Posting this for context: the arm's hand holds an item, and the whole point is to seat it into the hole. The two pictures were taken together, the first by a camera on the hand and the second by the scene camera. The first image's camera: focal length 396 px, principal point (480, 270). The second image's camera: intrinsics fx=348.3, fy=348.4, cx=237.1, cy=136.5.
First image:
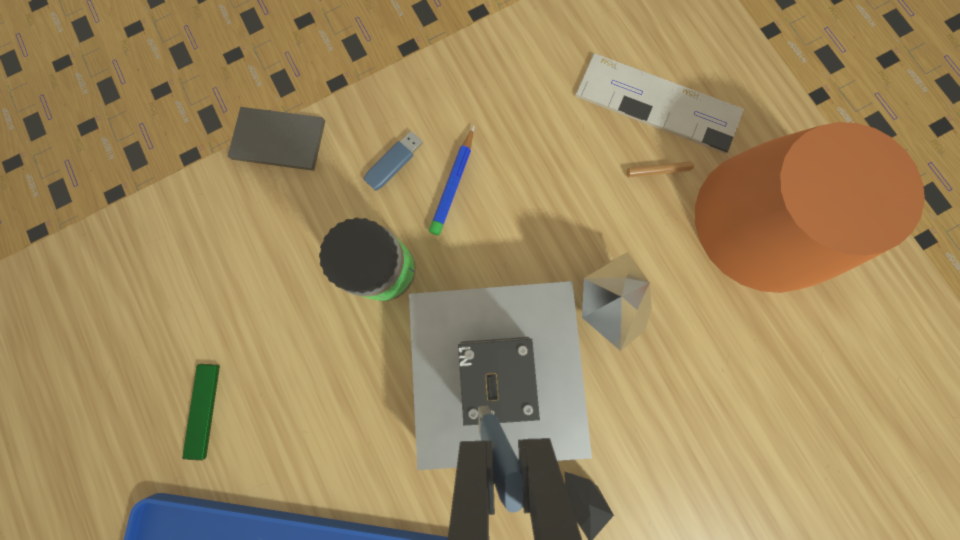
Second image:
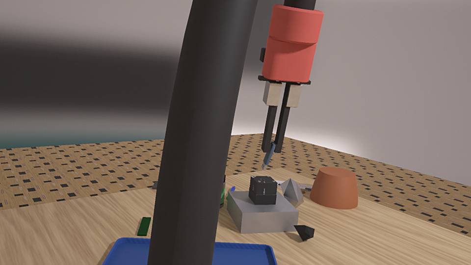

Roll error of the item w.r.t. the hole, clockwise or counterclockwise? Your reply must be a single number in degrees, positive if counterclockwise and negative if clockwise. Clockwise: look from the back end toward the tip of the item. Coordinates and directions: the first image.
-2

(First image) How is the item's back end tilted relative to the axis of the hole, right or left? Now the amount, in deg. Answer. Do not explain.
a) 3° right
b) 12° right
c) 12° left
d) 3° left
b

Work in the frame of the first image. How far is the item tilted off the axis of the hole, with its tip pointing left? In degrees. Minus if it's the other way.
12

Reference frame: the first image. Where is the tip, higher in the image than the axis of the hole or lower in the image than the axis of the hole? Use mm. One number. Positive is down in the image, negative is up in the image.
10

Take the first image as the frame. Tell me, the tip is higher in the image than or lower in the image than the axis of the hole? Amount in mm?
lower, 10 mm

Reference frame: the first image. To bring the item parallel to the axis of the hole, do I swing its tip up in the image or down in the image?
down

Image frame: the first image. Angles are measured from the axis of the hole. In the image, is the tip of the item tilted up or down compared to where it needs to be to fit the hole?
up

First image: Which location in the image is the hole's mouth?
(491, 387)

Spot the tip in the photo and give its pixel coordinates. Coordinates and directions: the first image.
(483, 419)

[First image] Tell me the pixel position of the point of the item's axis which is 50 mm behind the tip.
(513, 490)

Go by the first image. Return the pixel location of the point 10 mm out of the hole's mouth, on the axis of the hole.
(492, 390)

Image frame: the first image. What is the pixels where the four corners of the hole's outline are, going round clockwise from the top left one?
(486, 374), (495, 373), (498, 399), (487, 400)

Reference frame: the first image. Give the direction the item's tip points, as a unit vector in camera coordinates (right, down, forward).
[-0.18, -0.07, 0.98]

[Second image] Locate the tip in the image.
(263, 168)

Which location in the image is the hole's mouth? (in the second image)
(262, 179)

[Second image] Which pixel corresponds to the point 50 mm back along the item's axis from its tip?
(273, 143)

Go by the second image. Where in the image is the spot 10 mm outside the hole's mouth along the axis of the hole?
(263, 174)

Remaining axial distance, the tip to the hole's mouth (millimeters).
23 mm

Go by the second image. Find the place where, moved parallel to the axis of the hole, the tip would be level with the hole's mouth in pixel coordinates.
(261, 181)

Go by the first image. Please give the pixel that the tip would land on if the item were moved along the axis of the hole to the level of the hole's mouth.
(484, 408)
